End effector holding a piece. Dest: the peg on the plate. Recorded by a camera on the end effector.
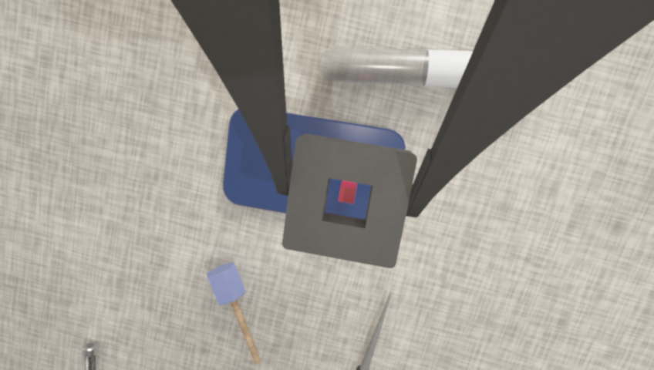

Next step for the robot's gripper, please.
It's lined up and straight, so push it straight on.

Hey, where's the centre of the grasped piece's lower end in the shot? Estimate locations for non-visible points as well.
[348, 196]

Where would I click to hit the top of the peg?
[347, 195]

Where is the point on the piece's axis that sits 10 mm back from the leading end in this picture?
[347, 202]

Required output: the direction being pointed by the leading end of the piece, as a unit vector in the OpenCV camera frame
[0.10, -0.19, 0.98]

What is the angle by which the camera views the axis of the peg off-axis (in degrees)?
12°

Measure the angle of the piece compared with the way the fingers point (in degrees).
45°

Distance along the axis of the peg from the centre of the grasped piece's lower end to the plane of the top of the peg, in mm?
Hard to tell when looking along the axis: roughly 4 to 20 mm. A look from the side would settle it.

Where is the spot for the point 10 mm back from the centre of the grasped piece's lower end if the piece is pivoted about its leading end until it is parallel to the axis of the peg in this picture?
[347, 202]

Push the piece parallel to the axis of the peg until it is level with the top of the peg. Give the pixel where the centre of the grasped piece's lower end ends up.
[348, 192]
